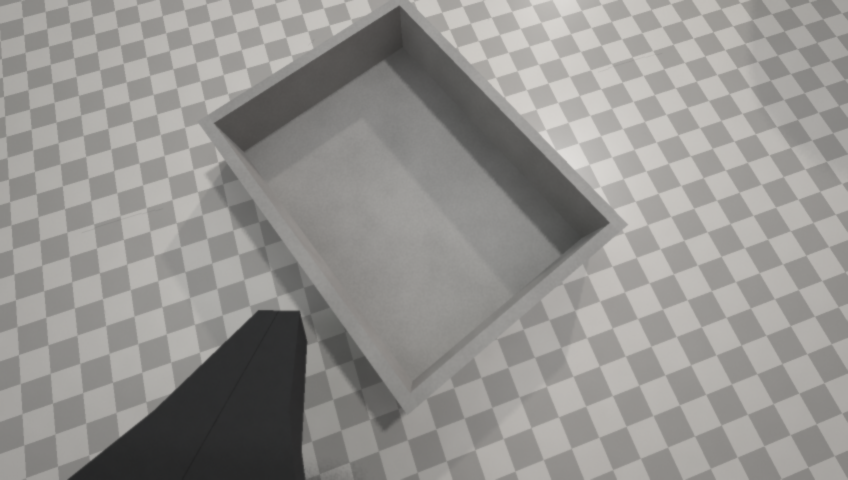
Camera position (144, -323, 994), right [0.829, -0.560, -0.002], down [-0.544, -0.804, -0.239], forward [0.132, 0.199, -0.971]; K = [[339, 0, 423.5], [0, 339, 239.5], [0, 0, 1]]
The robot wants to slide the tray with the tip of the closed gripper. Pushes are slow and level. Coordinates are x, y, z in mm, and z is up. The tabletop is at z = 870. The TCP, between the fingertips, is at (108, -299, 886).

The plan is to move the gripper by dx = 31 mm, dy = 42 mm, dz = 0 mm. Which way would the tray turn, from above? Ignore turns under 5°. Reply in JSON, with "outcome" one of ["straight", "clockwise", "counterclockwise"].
{"outcome": "clockwise"}

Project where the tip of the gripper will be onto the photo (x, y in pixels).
(306, 169)

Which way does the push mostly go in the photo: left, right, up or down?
up

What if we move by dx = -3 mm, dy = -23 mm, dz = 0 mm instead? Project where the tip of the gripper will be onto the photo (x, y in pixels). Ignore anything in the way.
(312, 395)

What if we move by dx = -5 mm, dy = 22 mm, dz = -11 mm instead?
(254, 280)

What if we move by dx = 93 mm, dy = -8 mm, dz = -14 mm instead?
(523, 202)

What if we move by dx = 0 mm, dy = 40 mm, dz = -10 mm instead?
(243, 230)

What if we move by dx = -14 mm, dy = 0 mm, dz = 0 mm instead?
(243, 350)
